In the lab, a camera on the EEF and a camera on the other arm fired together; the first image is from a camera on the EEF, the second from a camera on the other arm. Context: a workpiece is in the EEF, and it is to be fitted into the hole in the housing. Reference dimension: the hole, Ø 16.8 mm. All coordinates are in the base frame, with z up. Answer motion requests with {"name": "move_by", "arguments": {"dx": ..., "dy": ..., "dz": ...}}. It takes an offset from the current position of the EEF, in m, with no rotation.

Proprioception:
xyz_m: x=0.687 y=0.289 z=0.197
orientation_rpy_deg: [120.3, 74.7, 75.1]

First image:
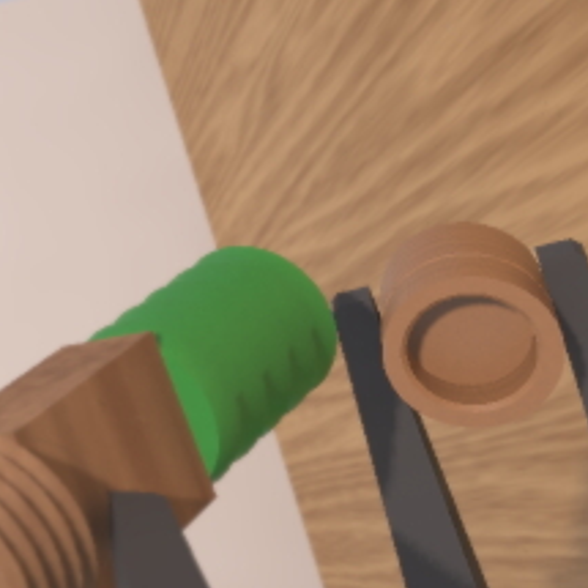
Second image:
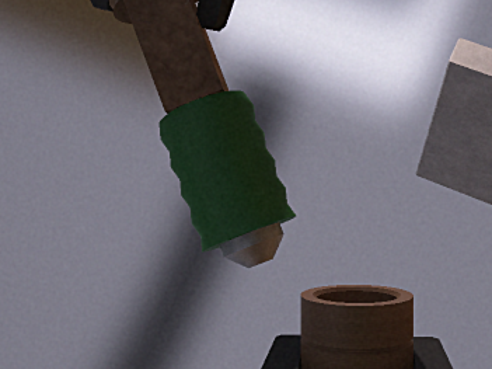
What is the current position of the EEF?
x=0.687 y=0.289 z=0.197
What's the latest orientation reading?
[120.3, 74.7, 75.1]
